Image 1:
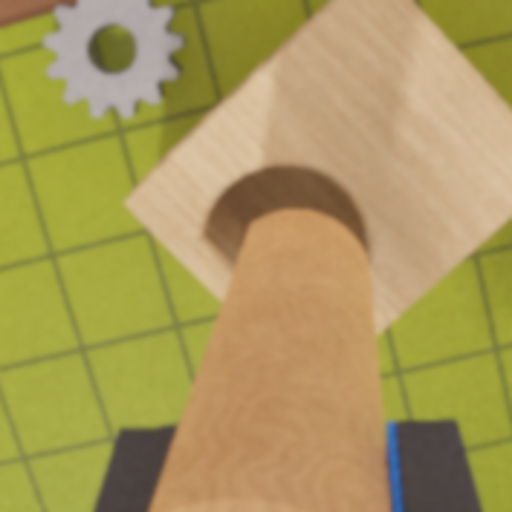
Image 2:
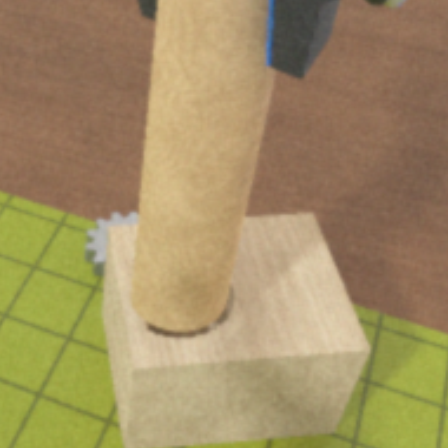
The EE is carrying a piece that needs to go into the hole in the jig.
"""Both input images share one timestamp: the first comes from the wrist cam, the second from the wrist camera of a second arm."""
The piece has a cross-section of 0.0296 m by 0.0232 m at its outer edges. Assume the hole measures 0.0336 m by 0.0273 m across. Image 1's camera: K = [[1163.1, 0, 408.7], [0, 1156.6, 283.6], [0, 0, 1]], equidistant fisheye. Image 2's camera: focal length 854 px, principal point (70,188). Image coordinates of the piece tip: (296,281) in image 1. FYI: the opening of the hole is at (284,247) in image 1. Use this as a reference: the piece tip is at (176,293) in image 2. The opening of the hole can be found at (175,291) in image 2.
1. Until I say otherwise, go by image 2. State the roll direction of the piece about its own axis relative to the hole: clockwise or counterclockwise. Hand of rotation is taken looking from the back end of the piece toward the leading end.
Clockwise
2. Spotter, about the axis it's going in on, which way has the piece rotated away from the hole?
Clockwise
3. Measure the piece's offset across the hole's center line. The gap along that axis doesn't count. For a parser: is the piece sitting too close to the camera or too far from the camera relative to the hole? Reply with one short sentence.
It is too close to the camera.
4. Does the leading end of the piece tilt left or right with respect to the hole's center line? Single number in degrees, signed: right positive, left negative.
0
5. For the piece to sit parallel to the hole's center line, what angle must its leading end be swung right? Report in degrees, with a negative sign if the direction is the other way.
0
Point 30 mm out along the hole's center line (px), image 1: (276,288)
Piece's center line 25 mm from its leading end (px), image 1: (290,318)
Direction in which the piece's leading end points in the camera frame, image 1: [-0.05, -0.27, 0.96]
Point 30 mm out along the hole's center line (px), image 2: (186,223)
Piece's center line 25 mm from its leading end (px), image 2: (184,235)
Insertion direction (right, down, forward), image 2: [-0.01, 0.72, 0.70]
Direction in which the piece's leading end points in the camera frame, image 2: [-0.01, 0.72, 0.69]
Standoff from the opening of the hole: 6.2 mm
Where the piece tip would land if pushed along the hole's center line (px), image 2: (174,306)
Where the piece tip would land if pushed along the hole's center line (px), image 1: (297,273)
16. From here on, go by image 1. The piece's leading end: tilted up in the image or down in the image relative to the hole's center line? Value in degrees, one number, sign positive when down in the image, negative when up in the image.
0
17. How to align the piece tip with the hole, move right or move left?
Left
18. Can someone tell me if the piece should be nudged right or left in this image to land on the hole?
It should be nudged left.
